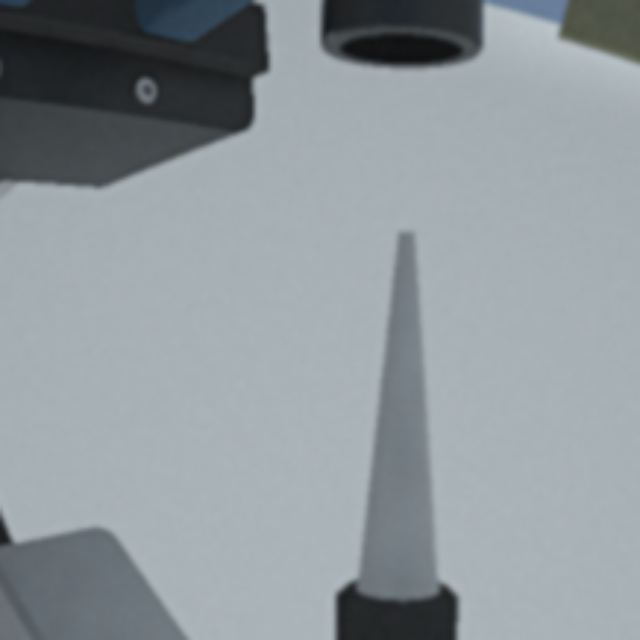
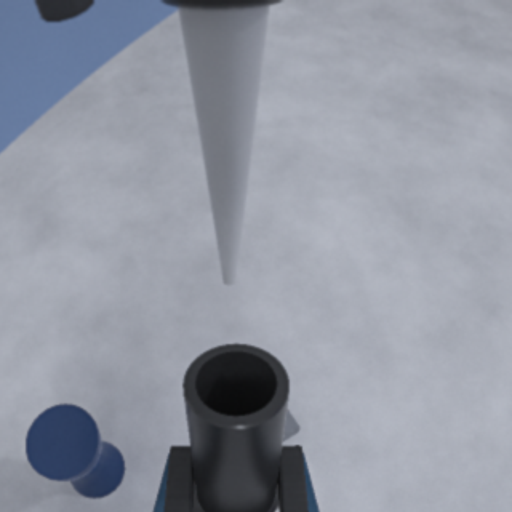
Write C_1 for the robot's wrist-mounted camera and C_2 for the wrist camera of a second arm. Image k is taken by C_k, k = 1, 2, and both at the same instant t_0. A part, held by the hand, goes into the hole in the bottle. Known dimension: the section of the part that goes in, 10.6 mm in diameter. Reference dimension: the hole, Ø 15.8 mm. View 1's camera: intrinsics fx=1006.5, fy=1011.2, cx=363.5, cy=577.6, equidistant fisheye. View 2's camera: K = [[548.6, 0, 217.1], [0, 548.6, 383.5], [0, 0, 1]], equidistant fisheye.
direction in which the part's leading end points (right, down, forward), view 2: [0.03, 0.61, 0.79]
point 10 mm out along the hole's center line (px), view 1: (400, 124)
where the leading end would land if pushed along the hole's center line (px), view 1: (410, 45)
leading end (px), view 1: (406, 231)
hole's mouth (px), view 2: (236, 382)
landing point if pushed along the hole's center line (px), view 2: (231, 373)
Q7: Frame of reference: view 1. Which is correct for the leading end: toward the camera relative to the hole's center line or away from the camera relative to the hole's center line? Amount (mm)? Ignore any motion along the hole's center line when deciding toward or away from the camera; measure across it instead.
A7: toward, 2.1 mm
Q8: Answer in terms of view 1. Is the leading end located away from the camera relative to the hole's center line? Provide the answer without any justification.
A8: no
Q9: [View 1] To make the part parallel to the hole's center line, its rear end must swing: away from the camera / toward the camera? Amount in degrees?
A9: 0°
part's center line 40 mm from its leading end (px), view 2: (224, 35)
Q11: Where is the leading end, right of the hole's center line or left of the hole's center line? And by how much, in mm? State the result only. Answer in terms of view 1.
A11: right, 1.0 mm
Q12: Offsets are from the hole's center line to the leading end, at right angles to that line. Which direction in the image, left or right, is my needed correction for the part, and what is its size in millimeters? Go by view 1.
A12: Left, 1.0 mm
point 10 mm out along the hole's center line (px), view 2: (236, 348)
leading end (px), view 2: (229, 281)
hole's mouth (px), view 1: (401, 49)
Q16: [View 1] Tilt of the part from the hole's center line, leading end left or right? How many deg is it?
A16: 0°
